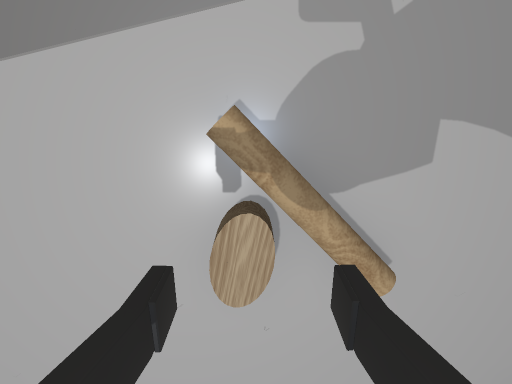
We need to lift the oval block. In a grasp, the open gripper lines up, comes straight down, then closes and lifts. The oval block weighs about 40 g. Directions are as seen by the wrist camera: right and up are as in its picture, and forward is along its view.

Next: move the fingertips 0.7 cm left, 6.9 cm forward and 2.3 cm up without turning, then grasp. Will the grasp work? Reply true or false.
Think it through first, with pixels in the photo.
Open fingertips: (194, 215) and (292, 215)
Their height above the table: 2.9 cm
Way in: clear.
Between the pads: nothing. They close 0.3 cm short of it.
Answer: false

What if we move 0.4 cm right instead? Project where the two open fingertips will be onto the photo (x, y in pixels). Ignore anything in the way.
(186, 287) and (342, 286)

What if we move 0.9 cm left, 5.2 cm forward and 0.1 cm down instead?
(185, 259) and (293, 258)

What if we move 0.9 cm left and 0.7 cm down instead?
(154, 304) and (310, 303)

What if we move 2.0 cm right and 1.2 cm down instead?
(225, 317) and (381, 316)
